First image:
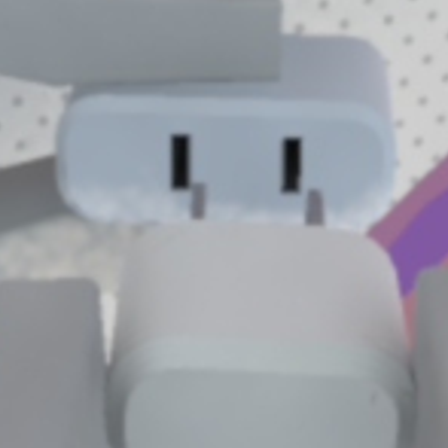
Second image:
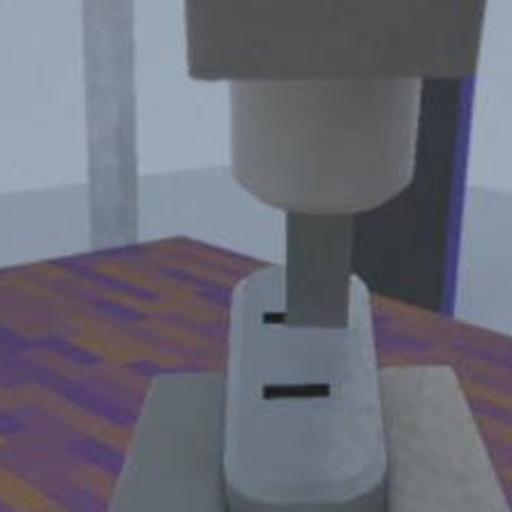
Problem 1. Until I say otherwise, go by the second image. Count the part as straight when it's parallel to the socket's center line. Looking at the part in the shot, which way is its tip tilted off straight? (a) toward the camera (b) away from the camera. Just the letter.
a
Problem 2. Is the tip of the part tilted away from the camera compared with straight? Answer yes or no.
no
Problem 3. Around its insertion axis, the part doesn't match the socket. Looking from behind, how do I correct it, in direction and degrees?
Counter-clockwise by 3°
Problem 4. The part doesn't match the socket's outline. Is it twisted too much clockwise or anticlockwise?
clockwise
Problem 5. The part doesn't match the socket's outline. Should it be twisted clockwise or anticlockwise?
anticlockwise
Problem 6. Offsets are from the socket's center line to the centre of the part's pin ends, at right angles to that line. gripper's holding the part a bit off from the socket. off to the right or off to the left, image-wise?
to the right
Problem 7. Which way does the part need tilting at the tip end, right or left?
Right
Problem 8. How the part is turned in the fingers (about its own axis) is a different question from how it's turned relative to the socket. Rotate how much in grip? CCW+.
+5°
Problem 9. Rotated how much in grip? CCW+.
-5°
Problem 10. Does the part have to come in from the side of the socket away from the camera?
Yes
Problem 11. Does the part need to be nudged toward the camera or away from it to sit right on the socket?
Toward it
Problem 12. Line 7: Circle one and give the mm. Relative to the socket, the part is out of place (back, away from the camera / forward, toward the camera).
Back, away from the camera, 2.5 mm
